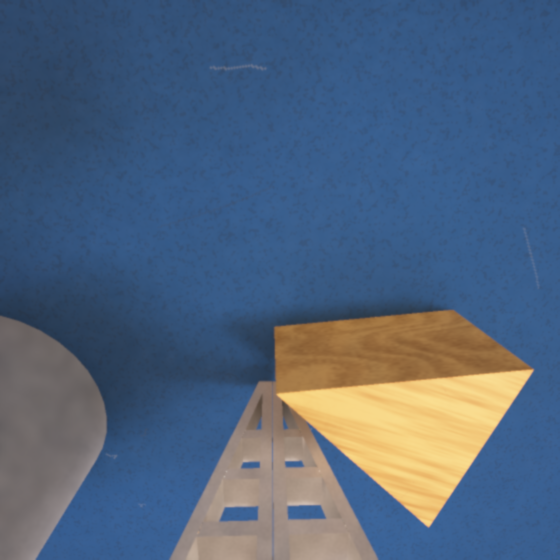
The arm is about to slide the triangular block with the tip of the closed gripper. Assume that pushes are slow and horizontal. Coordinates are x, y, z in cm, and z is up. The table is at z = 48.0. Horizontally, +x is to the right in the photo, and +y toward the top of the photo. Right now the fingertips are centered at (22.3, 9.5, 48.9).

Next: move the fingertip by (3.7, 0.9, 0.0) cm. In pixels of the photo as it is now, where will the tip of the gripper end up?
(368, 369)

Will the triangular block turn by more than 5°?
Yes

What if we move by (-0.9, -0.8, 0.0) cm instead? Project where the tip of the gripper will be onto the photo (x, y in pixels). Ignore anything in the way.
(250, 408)

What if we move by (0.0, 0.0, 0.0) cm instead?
(272, 391)

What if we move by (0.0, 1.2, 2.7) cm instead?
(272, 409)

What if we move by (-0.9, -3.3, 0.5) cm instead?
(249, 469)
